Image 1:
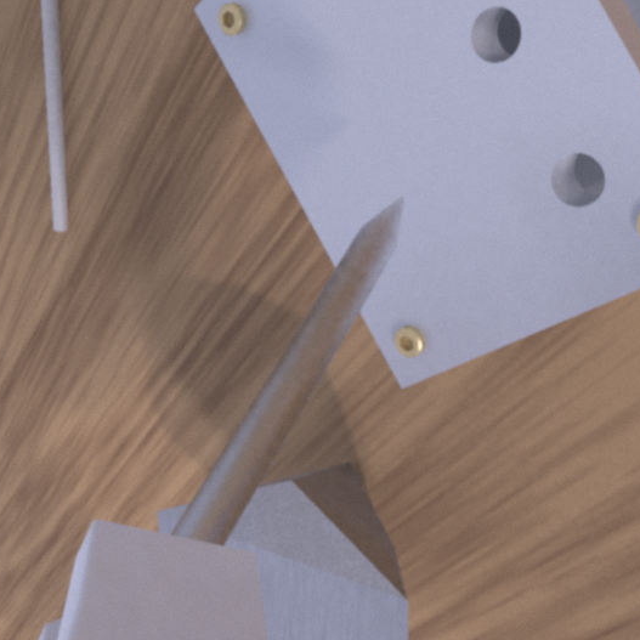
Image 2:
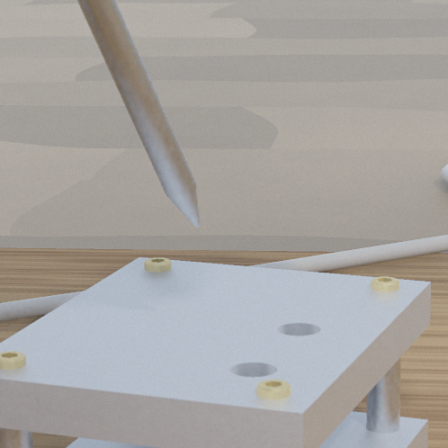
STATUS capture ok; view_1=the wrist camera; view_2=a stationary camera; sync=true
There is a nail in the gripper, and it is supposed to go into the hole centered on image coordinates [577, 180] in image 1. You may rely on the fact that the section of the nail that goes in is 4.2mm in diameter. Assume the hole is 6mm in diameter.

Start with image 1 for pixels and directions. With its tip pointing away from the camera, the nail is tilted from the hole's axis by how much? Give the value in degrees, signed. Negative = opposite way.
-10
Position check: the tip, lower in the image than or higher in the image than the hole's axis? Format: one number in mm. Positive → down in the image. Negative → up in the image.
-6.1
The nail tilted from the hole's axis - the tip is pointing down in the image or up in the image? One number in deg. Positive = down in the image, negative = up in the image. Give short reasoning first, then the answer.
Tip at (401,198)
30 mm back along its center line: (267,423)
If it were straight, that would be at (205,279)
The difference has a component of 159.9 px down in the image
At about 11.92 px/mm, that's 159.9 / 11.92 = 13.4 mm
Its tail end leans asin(13.4 / 30) = 27° that way, so its tip points up in the image
Final answer: -27
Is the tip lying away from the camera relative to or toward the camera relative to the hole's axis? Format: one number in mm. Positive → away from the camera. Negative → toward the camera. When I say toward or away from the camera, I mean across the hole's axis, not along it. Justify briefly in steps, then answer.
Image 1: tip at (401,198), hole at (577,180)
Image 2: tip at (197,226), hole at (253,369)
Let g be the gap along the axis, d the offset away from image 1's camera, and s the offset downward in image 1
s ≈ -6.1 mm
In image 1 it looks 15.9 mm out along the axis: 0.4 g + 0.91 d + 0.07 s = 15.9
In image 2 it looks 18.7 mm out along the axis: 0.95 g + 0.13 d - 0.28 s = 18.7
Solving: g = 16.4 mm, d = 10.7 mm
Final answer: +10.7
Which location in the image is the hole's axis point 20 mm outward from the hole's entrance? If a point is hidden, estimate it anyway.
(495,223)
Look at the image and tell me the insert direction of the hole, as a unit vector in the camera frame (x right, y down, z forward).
[0.64, -0.31, 0.70]
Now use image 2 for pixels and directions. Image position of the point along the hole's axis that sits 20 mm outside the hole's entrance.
(252,216)
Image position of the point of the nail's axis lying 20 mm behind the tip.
(141,101)
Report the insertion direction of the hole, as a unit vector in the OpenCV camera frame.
[0.02, 0.96, 0.28]
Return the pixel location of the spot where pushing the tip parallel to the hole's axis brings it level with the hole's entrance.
(199,346)
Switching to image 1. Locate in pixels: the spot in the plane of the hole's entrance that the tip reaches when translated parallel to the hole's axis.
(475,168)
